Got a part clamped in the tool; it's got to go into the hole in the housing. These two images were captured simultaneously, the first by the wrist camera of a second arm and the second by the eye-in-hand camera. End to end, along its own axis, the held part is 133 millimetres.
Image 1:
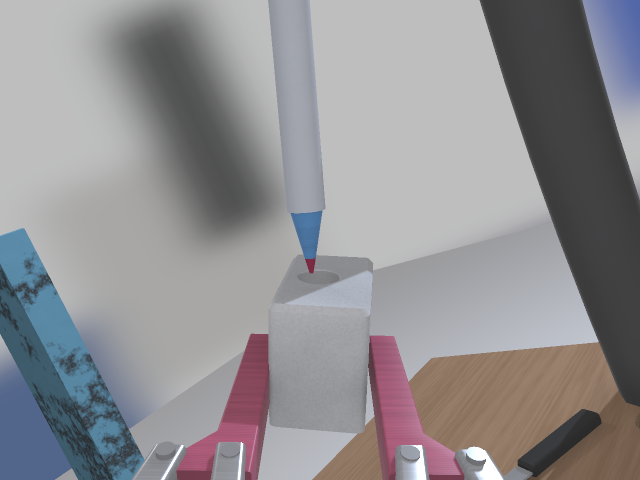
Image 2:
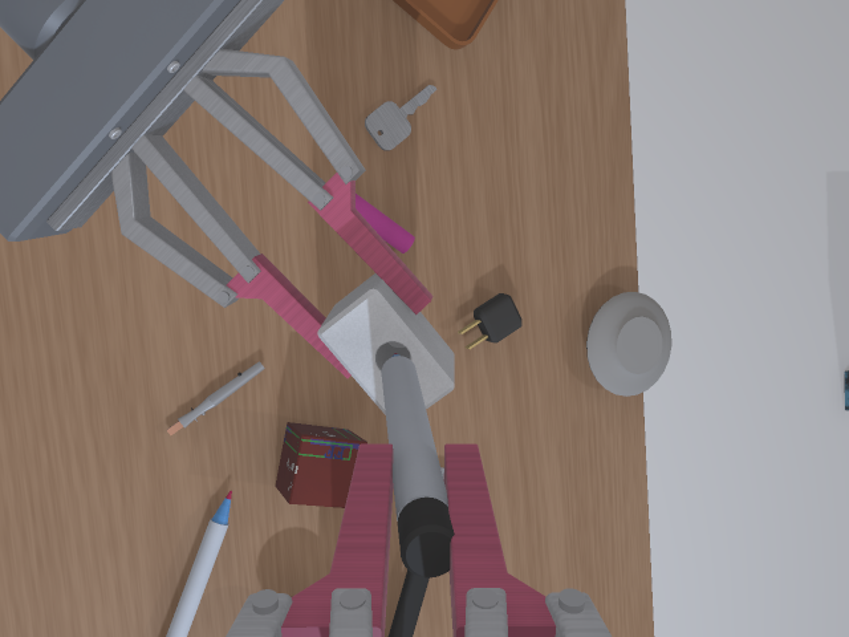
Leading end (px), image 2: (395, 354)
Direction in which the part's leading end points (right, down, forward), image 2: [-0.09, -0.26, 0.96]
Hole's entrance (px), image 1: (319, 276)

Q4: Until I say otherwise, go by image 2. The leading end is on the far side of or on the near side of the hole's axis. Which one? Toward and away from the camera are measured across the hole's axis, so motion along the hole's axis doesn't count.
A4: Near side
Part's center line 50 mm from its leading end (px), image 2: (404, 403)

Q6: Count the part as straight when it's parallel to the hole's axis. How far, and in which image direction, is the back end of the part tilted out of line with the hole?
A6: 7° to the right

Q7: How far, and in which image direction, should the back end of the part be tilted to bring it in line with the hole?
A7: 7° to the left
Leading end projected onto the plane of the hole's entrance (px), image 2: (395, 353)
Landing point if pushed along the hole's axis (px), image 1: (311, 277)

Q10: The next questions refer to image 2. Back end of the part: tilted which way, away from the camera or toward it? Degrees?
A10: Toward the camera, 2°

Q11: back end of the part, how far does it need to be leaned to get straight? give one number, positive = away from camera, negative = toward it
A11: +2°
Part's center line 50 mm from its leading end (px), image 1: (298, 115)
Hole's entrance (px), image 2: (392, 359)
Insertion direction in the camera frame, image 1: [-0.02, 0.96, 0.29]
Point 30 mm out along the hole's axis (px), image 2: (385, 386)
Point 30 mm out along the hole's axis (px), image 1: (320, 185)
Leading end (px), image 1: (311, 273)

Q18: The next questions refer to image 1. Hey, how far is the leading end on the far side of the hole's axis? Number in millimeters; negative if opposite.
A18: -0.8
